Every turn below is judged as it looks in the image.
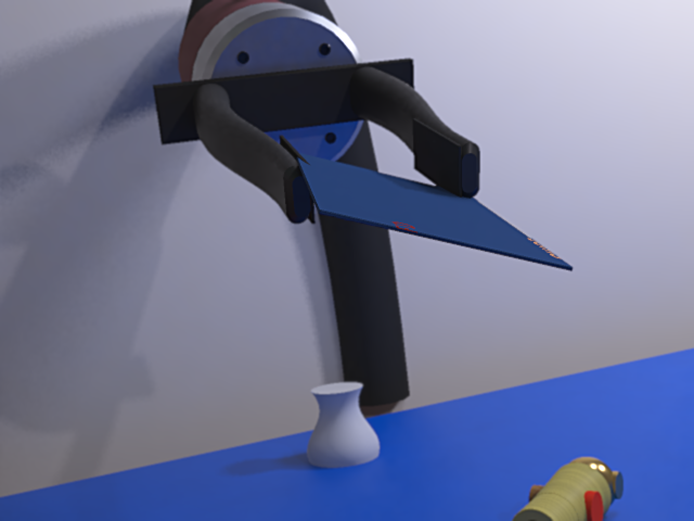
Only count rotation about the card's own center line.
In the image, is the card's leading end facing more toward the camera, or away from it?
Toward

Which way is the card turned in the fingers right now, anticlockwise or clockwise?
Clockwise

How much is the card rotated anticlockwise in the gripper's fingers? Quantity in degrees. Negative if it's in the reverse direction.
-20
